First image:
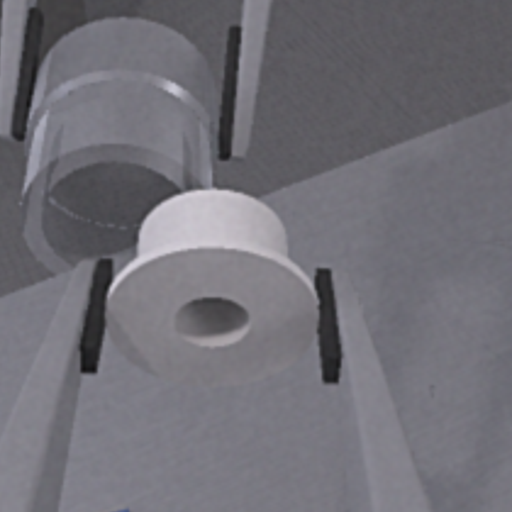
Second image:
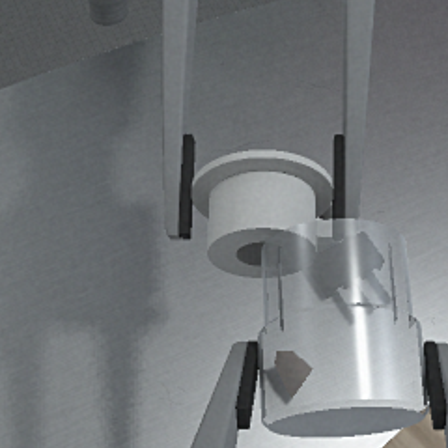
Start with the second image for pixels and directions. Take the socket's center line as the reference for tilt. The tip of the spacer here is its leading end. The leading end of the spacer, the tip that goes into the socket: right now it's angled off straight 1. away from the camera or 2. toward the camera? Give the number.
2
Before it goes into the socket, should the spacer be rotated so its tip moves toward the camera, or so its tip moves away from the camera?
It should be rotated so its tip moves away from the camera.
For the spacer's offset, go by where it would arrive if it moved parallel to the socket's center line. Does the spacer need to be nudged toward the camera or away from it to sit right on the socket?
Toward it
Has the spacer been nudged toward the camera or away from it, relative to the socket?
Away from it
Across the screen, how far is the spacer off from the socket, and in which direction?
16.5 mm to the left
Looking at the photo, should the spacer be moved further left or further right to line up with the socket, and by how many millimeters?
Further right, 16.5 mm
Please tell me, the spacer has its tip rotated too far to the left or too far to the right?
Too far to the left.
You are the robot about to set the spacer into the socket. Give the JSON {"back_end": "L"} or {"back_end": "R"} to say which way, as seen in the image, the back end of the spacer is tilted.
{"back_end": "R"}
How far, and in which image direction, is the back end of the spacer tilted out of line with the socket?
2° to the right
